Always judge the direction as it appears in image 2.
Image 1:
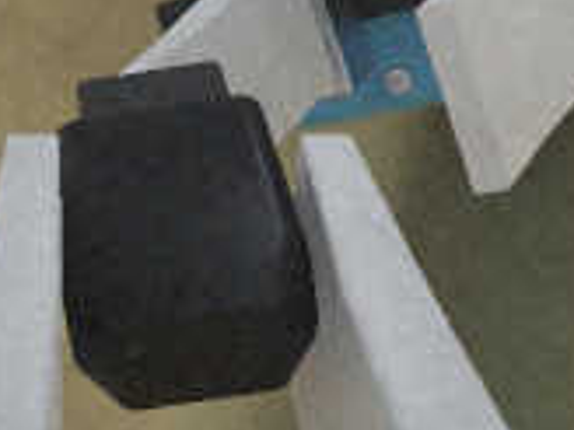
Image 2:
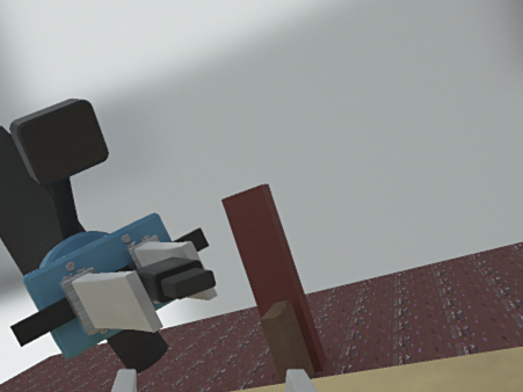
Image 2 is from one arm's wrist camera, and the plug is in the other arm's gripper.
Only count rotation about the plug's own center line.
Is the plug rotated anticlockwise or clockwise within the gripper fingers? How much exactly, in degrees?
Clockwise, 9°
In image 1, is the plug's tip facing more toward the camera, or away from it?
Away
